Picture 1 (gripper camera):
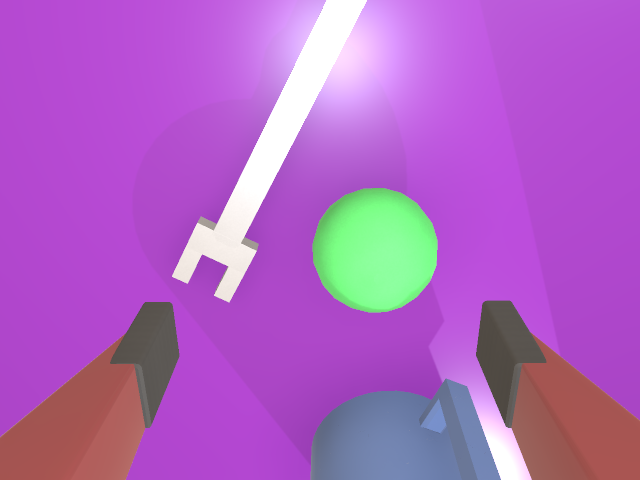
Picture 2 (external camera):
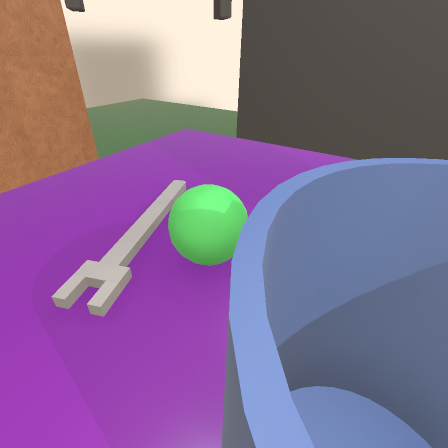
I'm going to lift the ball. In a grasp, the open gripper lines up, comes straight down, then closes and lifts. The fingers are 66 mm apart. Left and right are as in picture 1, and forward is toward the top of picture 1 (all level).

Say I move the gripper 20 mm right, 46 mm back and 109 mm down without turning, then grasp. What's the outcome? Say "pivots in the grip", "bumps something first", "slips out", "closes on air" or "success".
success

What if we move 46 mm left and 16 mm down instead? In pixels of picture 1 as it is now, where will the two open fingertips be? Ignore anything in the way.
(9, 292) and (276, 291)

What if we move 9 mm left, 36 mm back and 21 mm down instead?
(176, 395) and (412, 395)
